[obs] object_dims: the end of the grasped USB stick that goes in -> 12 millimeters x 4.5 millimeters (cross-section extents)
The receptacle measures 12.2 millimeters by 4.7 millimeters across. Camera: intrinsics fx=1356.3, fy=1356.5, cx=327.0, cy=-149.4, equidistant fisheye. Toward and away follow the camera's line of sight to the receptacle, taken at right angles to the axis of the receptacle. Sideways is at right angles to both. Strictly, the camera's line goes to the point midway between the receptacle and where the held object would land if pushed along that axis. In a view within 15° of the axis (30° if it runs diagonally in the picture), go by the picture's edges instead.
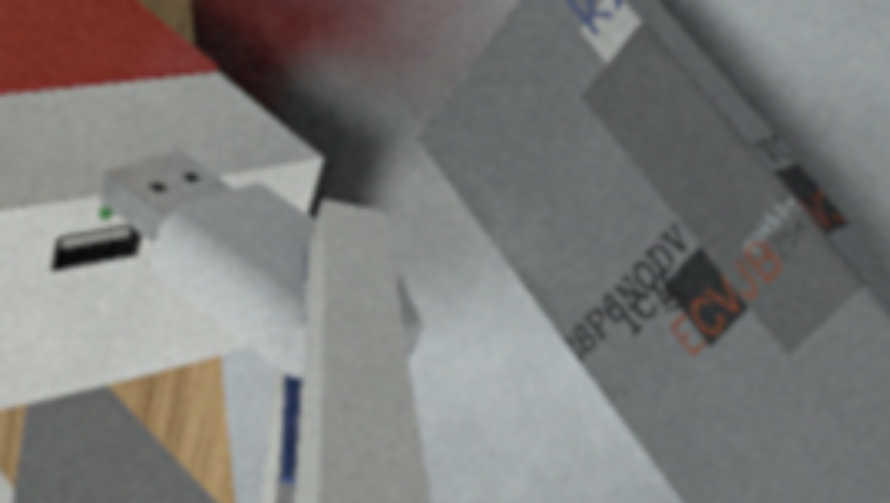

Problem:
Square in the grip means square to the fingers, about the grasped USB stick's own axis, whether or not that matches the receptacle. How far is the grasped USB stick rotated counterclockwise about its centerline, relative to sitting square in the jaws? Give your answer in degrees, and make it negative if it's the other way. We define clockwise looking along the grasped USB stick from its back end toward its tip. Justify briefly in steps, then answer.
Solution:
Across its tip, its midline runs from (136, 190) to (143, 158)
Square in the fingers, that would run from (136, 190) to (143, 158)
So it's rolled about 0°
=> 0
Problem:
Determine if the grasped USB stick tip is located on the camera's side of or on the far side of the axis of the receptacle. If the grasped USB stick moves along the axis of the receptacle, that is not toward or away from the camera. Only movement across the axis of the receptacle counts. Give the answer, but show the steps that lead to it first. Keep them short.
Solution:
Tip at (139, 174), receptacle at (98, 246)
Gap along the axis ≈ 1.0 mm
Pushed straight in, it lands at (135, 170)
Its miss has a component of 29.6 px towards the camera
Scale that way ≈ 5.6 px/mm
Offset = 29.6 / 5.6 = 5.3 mm
=> camera's side
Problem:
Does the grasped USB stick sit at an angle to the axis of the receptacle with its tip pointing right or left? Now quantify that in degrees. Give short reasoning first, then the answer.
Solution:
Tip at (139, 174)
20 mm back along its center line: (257, 261)
If it were straight, that would be at (237, 268)
The difference has a component of 19.8 px right
At about 9.04 px/mm, that's 19.8 / 9.04 = 2.2 mm
Its back end leans asin(2.2 / 20) = 6° that way, so its tip points left
=> left, 6 degrees
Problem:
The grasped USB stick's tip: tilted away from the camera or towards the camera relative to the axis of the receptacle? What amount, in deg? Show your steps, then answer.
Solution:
Tip at (139, 174)
20 mm back along its center line: (257, 261)
If it were straight, that would be at (237, 268)
The difference has a component of 10.7 px away from the camera
At about 5.45 px/mm, that's 10.7 / 5.45 = 2.0 mm
Its back end leans asin(2.0 / 20) = 6° that way, so its tip points towards the camera
=> towards, 6 degrees
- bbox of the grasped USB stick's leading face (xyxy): [98, 148, 180, 201]
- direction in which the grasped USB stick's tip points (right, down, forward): [-0.72, -0.34, 0.60]
